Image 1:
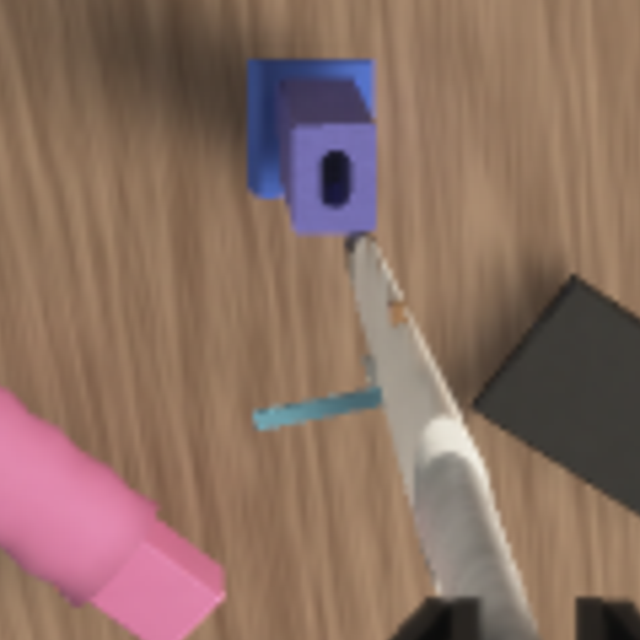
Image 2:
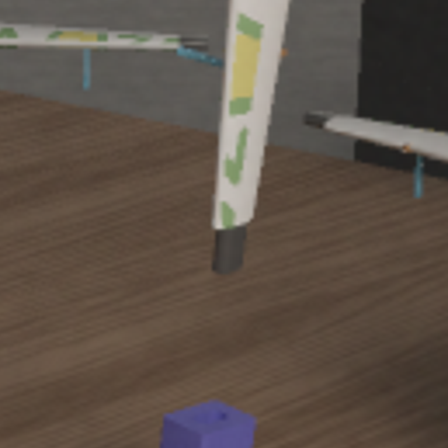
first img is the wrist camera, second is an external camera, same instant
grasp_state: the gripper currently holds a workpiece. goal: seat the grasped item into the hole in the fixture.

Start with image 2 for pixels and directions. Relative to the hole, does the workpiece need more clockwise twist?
Yes.

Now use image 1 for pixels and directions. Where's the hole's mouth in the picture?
(335, 179)

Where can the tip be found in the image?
(361, 258)

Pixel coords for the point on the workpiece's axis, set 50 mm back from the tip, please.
(450, 503)

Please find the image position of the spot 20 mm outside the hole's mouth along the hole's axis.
(359, 245)

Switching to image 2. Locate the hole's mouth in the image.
(210, 417)

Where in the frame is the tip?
(226, 268)

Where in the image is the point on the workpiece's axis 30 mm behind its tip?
(250, 71)

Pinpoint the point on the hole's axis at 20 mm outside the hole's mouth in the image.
(225, 291)

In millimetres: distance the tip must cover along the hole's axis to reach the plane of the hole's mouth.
23.4 mm

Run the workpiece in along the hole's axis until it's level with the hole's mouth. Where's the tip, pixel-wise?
(208, 416)

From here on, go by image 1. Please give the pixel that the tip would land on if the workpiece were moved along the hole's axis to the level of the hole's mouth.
(333, 179)
